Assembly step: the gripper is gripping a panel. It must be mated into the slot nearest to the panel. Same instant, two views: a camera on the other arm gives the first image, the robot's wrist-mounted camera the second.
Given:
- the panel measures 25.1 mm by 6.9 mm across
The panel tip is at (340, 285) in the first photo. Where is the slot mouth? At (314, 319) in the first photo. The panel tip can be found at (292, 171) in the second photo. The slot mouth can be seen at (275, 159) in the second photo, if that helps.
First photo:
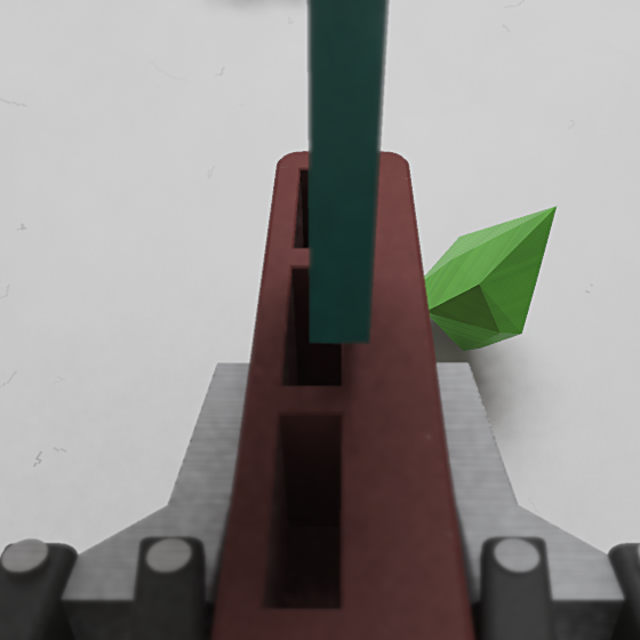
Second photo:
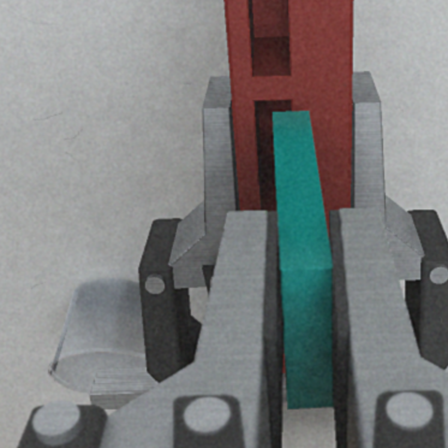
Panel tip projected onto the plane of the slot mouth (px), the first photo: (340, 319)
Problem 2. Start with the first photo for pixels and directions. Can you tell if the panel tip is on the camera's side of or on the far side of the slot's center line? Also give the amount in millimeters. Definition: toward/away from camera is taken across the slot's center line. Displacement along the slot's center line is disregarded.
Far side, 0.1 mm
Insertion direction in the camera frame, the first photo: [0.00, 0.72, 0.70]
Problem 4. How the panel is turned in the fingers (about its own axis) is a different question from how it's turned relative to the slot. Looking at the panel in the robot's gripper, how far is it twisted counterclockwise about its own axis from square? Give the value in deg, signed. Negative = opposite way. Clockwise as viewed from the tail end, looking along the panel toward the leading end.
0
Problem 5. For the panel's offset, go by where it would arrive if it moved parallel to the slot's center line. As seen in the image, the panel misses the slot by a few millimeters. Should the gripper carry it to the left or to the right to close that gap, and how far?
To the left, 3.4 mm
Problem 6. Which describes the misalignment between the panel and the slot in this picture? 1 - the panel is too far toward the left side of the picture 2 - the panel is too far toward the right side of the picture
2
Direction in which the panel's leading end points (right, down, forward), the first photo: [-0.02, 0.75, 0.66]
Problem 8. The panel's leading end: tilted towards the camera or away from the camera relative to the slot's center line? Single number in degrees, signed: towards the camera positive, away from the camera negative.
+3
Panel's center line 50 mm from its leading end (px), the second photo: (307, 326)
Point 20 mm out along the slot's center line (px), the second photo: (275, 212)
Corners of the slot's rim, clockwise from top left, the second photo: (253, 101), (291, 100), (294, 212), (260, 213)
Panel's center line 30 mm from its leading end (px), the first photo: (345, 31)
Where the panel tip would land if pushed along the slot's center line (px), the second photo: (292, 158)
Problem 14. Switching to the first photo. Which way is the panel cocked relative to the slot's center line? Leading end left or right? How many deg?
Left, 1°
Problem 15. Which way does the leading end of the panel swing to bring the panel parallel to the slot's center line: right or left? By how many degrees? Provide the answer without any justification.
Right, 1°
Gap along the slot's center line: 5.3 mm
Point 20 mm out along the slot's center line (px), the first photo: (309, 179)
